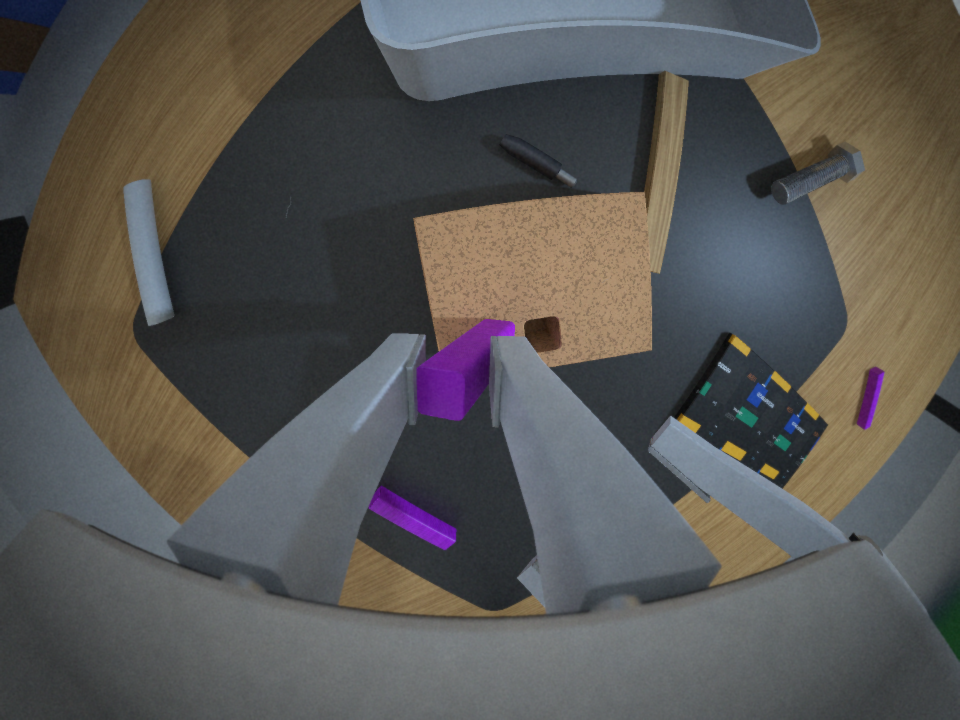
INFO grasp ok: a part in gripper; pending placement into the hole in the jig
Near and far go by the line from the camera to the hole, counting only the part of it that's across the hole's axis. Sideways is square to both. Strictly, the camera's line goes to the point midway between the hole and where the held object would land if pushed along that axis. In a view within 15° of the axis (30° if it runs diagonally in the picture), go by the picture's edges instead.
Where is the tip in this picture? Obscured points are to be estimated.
[497, 336]
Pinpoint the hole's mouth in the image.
[542, 335]
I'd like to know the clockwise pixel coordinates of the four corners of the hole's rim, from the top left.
[523, 321], [558, 315], [561, 349], [527, 354]
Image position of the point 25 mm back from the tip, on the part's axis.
[480, 353]
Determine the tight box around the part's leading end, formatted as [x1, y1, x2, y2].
[480, 318, 515, 354]
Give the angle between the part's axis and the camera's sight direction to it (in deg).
20
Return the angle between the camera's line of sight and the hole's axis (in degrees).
21
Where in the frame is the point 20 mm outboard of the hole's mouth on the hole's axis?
[552, 351]
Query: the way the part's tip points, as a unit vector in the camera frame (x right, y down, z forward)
[0.29, -0.30, 0.91]
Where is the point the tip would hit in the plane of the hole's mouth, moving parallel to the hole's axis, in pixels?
[497, 333]
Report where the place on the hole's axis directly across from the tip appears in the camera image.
[544, 337]
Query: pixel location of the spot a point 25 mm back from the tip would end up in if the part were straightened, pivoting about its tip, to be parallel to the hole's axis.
[503, 357]
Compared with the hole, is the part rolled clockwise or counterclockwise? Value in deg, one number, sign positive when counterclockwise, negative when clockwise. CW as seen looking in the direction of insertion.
-11
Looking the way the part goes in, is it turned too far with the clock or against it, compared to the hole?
With it
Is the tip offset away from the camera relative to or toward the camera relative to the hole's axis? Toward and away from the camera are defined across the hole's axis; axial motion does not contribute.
Toward
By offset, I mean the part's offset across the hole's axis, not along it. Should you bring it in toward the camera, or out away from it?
Out away from it
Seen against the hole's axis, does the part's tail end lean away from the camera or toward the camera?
Toward
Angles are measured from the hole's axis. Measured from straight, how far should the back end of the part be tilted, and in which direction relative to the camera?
11°, away from the camera
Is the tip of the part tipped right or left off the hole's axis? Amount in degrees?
15° right
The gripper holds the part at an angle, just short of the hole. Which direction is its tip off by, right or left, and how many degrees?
Right, 15 degrees
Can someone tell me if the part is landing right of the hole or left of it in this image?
It's landing left of it.
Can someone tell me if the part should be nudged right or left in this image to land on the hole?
It should be nudged right.
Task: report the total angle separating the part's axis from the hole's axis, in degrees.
19
